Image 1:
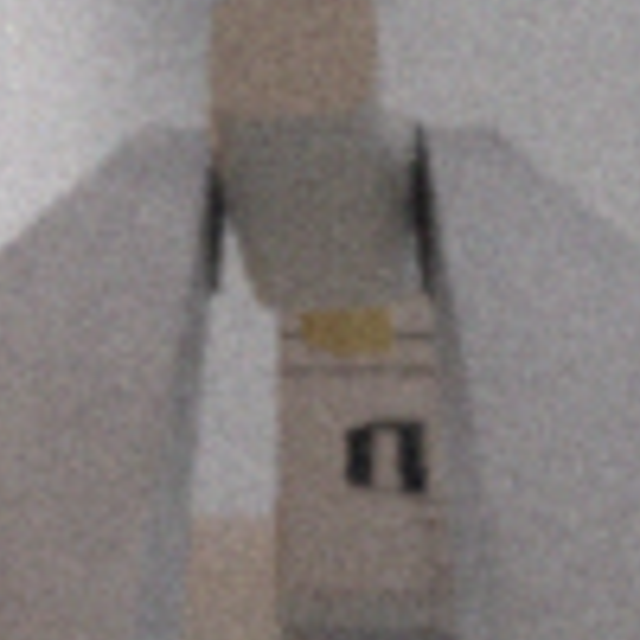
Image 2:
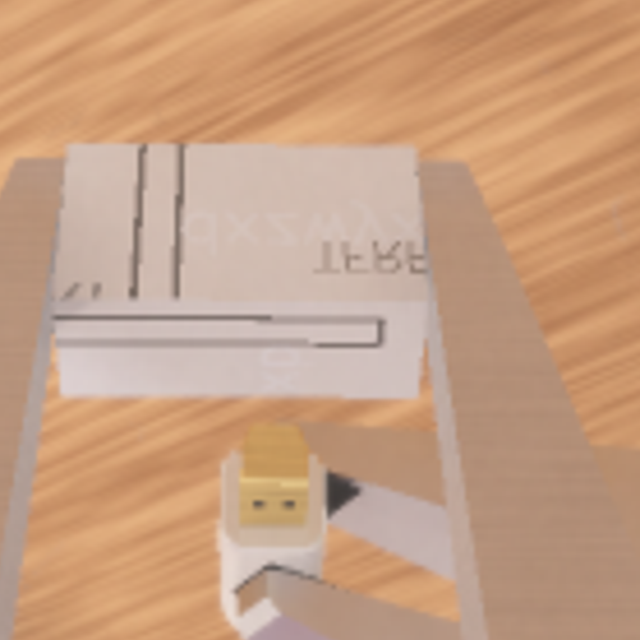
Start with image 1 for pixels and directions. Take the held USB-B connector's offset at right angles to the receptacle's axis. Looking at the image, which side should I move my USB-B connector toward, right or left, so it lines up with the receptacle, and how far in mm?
Right, 3.7 mm

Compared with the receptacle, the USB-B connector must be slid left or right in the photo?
Right

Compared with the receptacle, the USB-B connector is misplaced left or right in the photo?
Left

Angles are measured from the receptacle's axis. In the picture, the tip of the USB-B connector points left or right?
right

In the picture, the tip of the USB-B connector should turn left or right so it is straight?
left

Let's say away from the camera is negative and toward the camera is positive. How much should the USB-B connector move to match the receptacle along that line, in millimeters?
-1.0 mm
